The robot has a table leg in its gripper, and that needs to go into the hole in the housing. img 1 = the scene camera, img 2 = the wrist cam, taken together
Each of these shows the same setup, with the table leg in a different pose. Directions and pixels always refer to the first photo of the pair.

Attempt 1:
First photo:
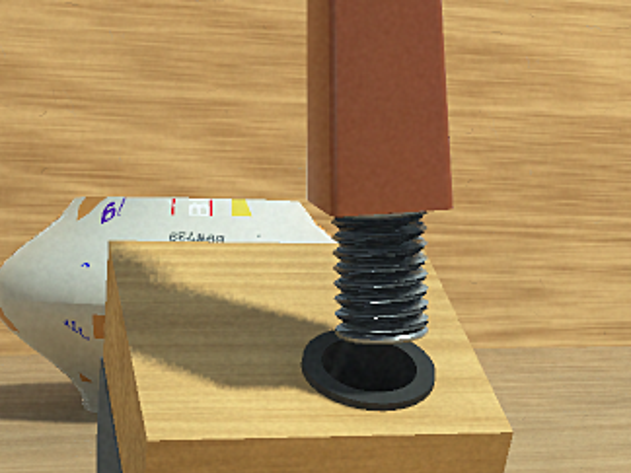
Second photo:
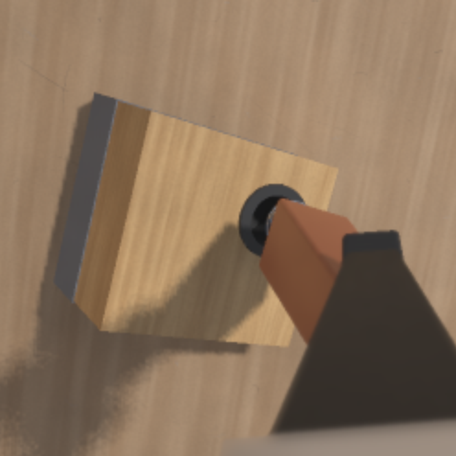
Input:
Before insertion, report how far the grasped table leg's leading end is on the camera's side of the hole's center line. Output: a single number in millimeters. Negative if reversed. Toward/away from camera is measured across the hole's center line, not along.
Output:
1
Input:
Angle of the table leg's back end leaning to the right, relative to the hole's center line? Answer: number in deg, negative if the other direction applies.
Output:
-11
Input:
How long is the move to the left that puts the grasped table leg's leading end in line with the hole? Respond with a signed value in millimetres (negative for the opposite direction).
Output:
1
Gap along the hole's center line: 7 mm

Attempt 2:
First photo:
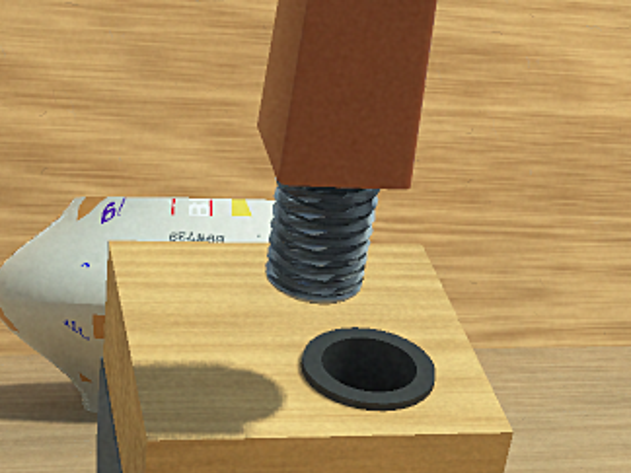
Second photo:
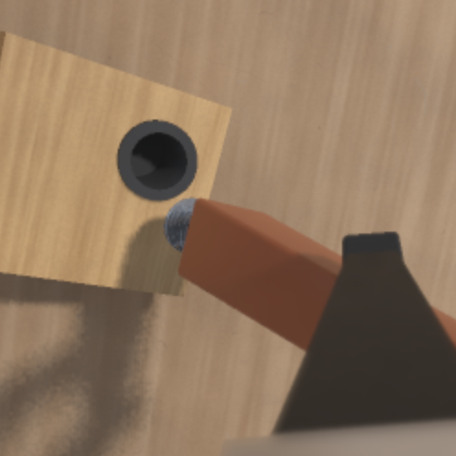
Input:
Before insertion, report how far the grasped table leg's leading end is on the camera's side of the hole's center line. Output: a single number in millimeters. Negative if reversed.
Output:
9
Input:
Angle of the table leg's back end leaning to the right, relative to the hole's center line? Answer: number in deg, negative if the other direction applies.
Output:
1
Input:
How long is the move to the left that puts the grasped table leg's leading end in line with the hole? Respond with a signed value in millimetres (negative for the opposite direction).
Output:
-11
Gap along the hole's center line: 20 mm

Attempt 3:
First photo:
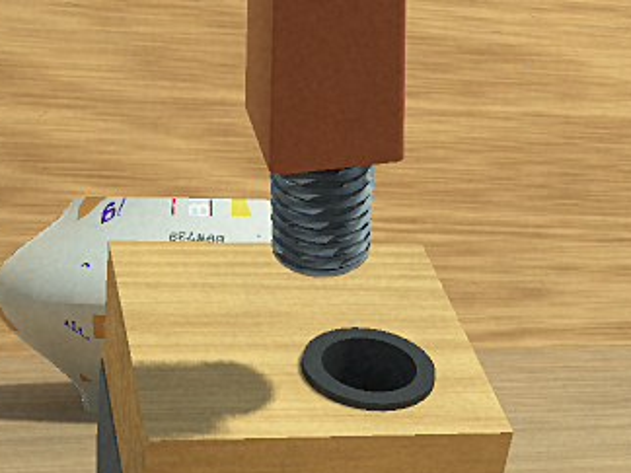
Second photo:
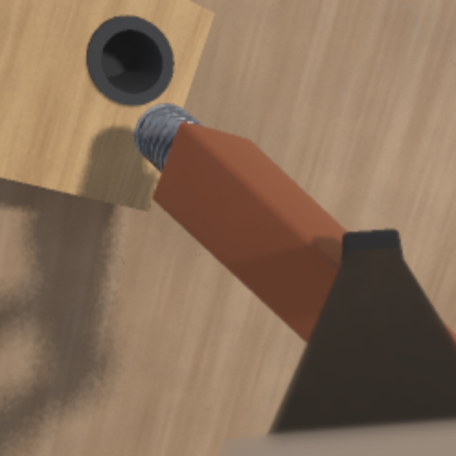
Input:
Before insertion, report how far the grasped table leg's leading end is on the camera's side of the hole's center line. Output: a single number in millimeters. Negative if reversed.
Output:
6
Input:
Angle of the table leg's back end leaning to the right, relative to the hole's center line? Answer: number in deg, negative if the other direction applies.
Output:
-5
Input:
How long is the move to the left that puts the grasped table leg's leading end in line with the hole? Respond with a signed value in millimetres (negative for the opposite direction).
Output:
-11
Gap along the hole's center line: 24 mm

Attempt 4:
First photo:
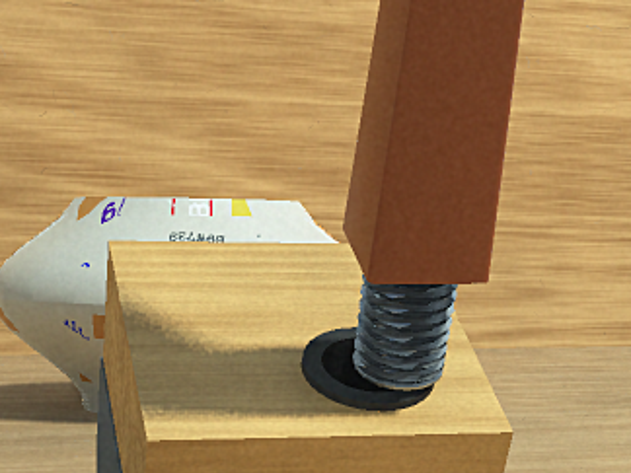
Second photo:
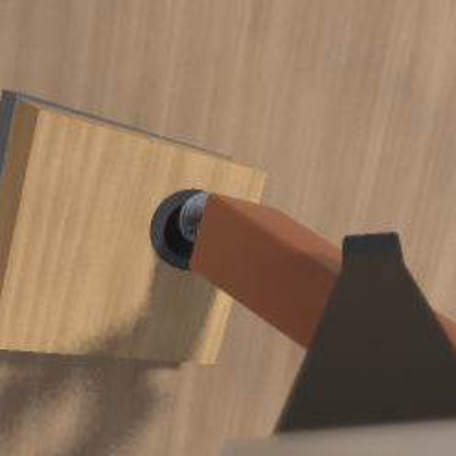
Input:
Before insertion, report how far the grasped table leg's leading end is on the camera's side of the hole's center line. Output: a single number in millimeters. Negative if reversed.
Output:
1
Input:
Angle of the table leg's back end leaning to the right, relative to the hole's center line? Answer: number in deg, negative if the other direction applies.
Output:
-2
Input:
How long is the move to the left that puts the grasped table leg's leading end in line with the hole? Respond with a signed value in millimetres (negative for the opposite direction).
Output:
5
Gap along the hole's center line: 1 mm
